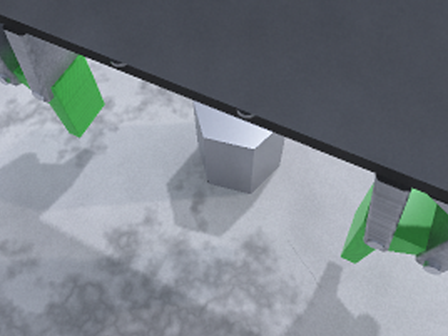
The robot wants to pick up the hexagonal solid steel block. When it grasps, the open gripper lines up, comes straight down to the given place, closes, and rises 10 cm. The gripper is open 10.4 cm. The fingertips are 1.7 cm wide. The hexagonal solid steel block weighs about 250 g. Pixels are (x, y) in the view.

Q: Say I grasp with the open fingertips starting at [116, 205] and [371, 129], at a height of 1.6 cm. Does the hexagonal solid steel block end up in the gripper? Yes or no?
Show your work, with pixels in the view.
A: Way in: clear.
The fingers overlap it by 2.3 cm from their tips.
Width at the pads: 3.0 cm
Once gripped, the pads press on it head-on.
Weight: about 250 g
Center of mass: [238, 133], 1.1 cm horizontally from the middle of where it's gripped
The pads can hold that.
Answer: Yes
